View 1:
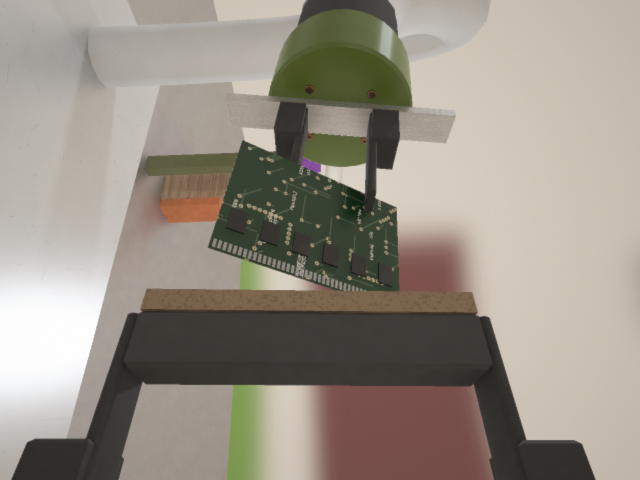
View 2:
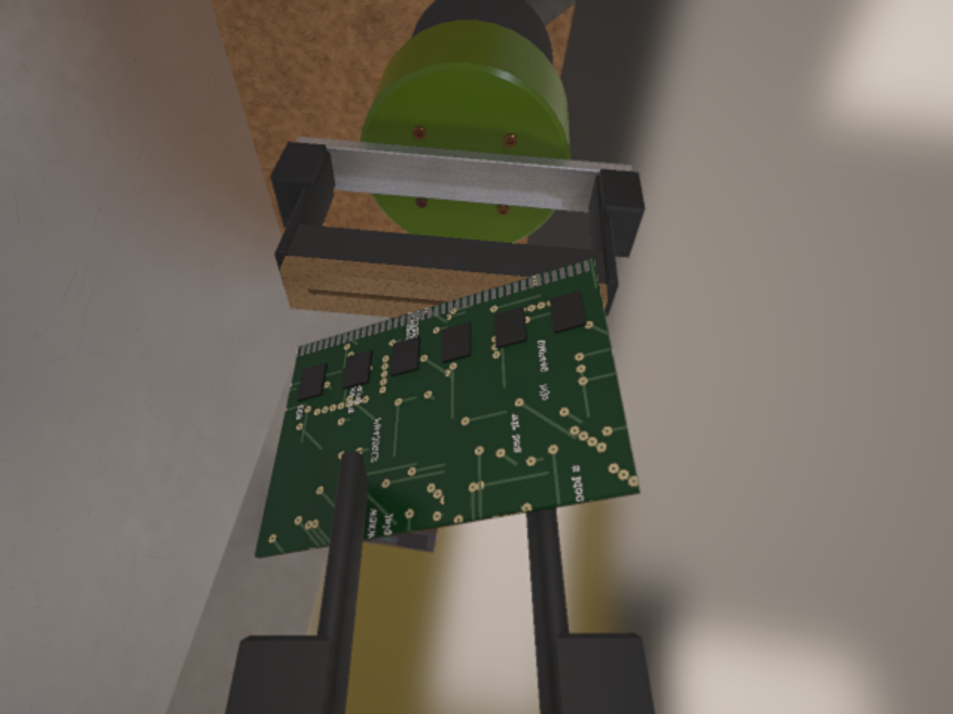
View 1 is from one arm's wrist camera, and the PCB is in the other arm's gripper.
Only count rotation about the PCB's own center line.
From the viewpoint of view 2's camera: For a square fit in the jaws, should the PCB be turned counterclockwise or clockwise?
clockwise
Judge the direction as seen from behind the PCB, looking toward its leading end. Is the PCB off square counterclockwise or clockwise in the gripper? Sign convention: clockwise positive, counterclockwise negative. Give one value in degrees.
-26
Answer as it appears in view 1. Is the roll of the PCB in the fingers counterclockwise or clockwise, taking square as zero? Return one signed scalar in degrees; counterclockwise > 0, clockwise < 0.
-26
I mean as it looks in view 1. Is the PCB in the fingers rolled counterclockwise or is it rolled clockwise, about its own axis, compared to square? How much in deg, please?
clockwise, 26°
